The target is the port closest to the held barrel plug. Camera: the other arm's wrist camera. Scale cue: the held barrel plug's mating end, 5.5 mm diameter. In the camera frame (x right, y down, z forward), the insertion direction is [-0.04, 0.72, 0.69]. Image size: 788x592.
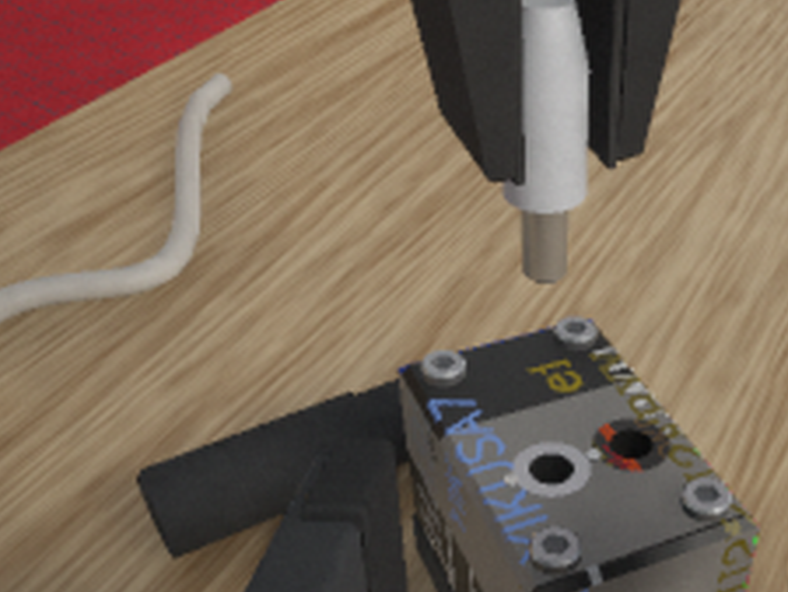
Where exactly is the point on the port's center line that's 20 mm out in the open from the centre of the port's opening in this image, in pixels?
[552, 352]
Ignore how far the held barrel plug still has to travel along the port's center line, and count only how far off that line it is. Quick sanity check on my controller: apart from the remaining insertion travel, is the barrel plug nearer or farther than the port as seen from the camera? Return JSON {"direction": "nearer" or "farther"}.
{"direction": "farther"}
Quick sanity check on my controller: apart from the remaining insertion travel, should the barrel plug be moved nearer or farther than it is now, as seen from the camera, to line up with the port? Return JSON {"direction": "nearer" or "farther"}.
{"direction": "nearer"}
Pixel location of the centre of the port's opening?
[551, 469]
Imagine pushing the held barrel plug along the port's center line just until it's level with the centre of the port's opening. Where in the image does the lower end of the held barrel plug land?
[544, 456]
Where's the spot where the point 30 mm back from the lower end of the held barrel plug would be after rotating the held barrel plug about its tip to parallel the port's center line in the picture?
[545, 18]
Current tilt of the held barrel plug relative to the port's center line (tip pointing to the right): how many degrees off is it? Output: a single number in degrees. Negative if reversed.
0
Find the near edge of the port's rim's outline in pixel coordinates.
[551, 485]
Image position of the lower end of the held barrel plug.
[544, 275]
